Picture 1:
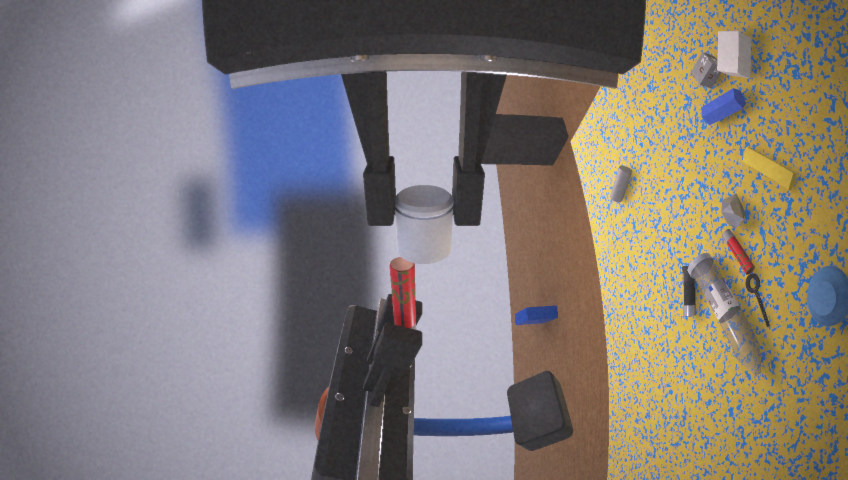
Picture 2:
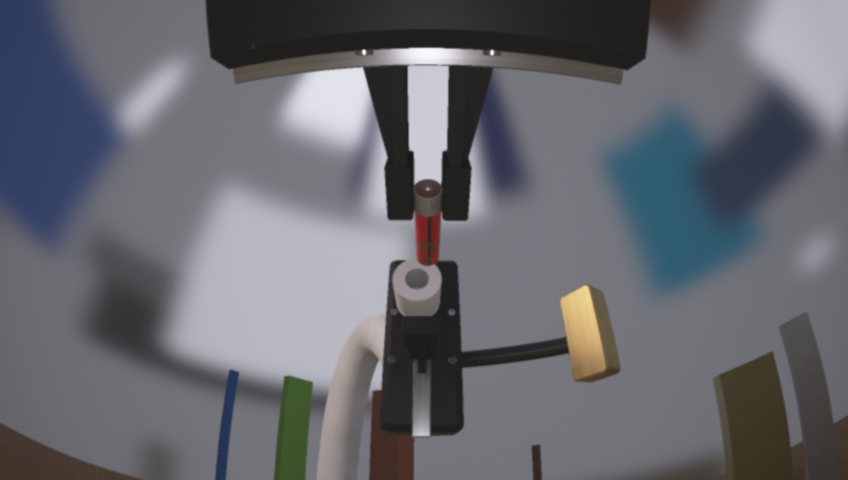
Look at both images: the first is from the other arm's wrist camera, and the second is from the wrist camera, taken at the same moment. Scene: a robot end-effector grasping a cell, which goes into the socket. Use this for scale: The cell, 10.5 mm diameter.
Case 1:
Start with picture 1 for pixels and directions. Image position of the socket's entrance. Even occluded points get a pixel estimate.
(423, 247)
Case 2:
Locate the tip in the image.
(402, 263)
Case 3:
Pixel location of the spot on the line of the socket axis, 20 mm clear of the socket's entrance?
(423, 284)
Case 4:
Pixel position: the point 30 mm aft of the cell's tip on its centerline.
(404, 314)
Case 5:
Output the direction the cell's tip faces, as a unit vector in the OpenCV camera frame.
[0.00, -0.84, -0.55]
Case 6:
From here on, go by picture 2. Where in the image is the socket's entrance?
(416, 278)
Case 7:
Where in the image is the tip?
(427, 256)
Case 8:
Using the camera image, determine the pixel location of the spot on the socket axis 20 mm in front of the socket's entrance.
(415, 254)
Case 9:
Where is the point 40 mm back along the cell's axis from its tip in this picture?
(427, 195)
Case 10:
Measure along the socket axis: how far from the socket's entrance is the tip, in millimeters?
4.6 mm
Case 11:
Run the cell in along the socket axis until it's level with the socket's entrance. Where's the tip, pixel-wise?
(427, 262)
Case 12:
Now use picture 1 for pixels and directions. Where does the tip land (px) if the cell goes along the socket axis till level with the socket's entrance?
(401, 254)
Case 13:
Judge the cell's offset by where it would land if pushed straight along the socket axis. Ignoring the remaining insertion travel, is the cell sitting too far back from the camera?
No.
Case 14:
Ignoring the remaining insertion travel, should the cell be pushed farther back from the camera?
Yes.
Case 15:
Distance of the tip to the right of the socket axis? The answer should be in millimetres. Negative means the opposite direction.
-9.2
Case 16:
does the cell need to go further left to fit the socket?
no
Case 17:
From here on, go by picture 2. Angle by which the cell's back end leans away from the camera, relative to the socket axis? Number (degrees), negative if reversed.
0
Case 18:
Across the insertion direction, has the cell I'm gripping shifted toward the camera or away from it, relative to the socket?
It has shifted away from the camera.
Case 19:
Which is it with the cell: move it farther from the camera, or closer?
Move it closer to the camera, 8.9 mm.
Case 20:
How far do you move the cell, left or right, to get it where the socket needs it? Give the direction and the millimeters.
5.1 mm left
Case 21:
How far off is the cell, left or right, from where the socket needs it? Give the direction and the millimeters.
5.1 mm right
